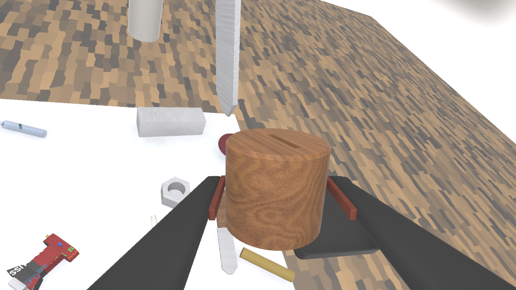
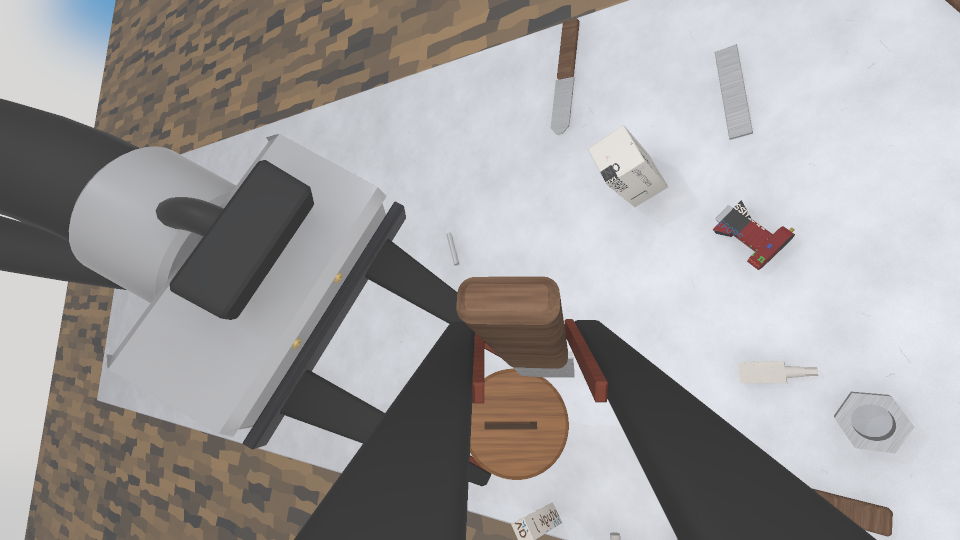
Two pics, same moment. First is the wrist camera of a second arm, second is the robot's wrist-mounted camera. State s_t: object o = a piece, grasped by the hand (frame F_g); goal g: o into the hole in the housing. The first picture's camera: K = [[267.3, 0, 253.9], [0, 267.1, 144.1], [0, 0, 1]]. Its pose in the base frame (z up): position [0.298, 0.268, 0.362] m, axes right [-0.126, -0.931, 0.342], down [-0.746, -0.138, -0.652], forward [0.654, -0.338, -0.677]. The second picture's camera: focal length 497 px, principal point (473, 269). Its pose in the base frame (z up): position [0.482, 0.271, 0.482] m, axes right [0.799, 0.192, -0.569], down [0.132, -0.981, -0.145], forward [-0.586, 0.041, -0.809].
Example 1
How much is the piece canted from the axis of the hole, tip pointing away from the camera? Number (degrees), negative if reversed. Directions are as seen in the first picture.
11
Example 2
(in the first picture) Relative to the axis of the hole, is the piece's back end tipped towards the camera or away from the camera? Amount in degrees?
towards, 11 degrees
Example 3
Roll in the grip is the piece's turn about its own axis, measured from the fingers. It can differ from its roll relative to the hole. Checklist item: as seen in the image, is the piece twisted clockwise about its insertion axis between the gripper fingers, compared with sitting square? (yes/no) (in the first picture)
Yes
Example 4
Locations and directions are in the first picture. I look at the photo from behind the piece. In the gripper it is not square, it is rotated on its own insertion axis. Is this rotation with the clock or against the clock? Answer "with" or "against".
with
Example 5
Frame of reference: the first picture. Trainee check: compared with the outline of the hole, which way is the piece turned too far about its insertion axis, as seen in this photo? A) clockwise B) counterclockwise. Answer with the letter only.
A
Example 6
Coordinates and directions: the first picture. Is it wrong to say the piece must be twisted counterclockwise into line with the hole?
No
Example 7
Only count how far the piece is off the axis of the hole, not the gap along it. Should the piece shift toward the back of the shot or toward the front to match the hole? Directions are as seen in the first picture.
Toward the front
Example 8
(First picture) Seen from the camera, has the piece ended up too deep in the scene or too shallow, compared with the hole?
Too deep
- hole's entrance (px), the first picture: (282, 140)
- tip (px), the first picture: (225, 113)
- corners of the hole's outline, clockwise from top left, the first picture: (266, 134), (271, 134), (301, 147), (294, 148)
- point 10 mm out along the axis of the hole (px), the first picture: (284, 118)
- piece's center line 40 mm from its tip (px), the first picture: (227, 16)
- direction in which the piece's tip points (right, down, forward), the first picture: [-0.06, 0.88, 0.47]
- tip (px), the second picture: (548, 376)
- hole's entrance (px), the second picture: (510, 425)
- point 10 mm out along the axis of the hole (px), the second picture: (511, 426)
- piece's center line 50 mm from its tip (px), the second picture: (540, 360)
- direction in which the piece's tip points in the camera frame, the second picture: [0.20, 0.31, 0.93]
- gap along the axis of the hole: 10.2 mm
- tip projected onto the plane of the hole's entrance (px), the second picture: (545, 376)
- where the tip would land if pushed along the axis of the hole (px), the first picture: (225, 135)
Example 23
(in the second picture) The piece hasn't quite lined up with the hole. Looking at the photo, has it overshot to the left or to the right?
It has overshot to the right.
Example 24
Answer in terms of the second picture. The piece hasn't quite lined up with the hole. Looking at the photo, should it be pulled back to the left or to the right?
It should be pulled back to the left.
